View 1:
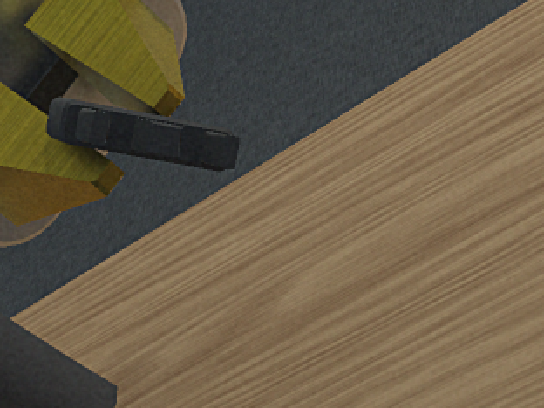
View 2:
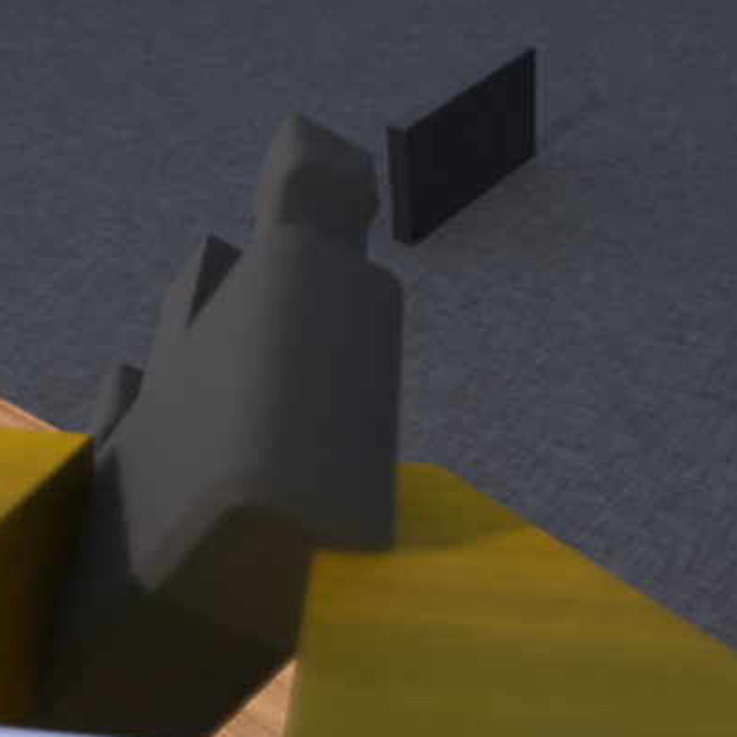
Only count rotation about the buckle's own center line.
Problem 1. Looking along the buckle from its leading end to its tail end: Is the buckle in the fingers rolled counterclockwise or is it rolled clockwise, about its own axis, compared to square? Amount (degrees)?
Counterclockwise, 29°
